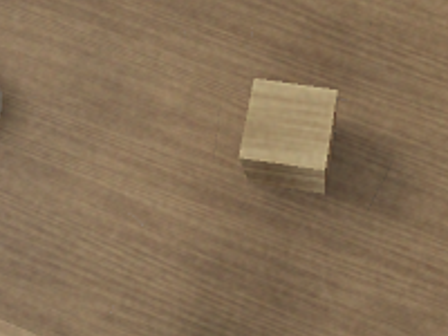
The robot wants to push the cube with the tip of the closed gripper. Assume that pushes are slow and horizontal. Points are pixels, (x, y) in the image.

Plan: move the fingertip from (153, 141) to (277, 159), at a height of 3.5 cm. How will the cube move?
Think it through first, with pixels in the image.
In the image, it goes mostly right.
The center of mass is at (291, 138). Projected to the push's height, it's at (289, 127).
The push's line passes below the center of mass.
Pushing right, below the center of mass, turns it counterclockwise.
Answer: It slides, and turns counterclockwise by about 35° (seen from above).
